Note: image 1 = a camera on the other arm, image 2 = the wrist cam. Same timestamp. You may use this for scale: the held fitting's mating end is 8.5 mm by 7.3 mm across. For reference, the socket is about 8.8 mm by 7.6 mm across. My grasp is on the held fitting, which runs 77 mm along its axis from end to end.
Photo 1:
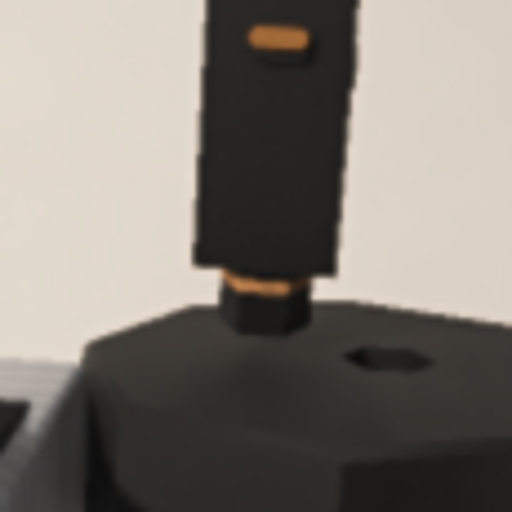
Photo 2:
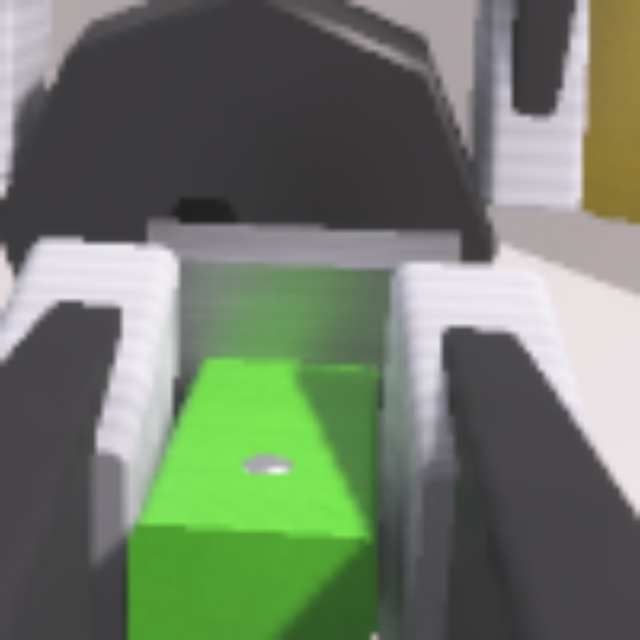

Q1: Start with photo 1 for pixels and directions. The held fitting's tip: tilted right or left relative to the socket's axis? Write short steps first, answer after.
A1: Tip at x=263, y=323
20 mm back along its center line: x=278, y=107
If it were straight, that would be at x=273, y=104
The difference has a component of 6.0 px right
At about 11.4 px/mm, that's 6.0 / 11.4 = 0.5 mm
Its tail end leans asin(0.5 / 20) = 1° that way, so its tip points left
So: left
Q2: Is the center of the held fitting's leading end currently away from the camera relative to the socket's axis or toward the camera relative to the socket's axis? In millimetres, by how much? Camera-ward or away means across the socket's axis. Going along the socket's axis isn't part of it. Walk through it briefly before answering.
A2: Photo 1: tip at x=263, y=323, socket at x=388, y=359
Photo 2: tip at x=322, y=262, socket at x=203, y=237
Let g be the gap along the axis, d the offset away from photo 1's camera, and s the offset to the right in photo 1
s ≈ -11.4 mm
In photo 1 it looks 2.4 mm out along the axis: 0.96 g + 0.27 d + 0.02 s = 2.4
In photo 2 it looks -1.0 mm out along the axis: 0.32 g + 0.91 d + 0.25 s = -1.0
Solving: g = 2.4 mm, d = 1.2 mm
So: 1.2 mm away
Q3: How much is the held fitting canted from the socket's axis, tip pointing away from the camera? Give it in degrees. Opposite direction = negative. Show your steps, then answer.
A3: If it were straight, the held fitting would be seen about 76° from end-on
It's seen about 70° from end-on
Its tail end leans 76 - 70 = 6° toward the camera, so its tip points away from the camera
So: 6
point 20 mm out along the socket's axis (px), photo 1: x=401, y=138
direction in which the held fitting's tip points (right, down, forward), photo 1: [-0.06, 0.97, 0.24]
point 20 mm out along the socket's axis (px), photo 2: x=181, y=312
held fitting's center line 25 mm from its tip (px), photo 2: x=308, y=332
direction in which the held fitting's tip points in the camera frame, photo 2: [0.11, -0.04, 0.99]
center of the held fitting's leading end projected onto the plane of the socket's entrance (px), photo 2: x=322, y=254
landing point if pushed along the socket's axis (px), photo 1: x=262, y=348
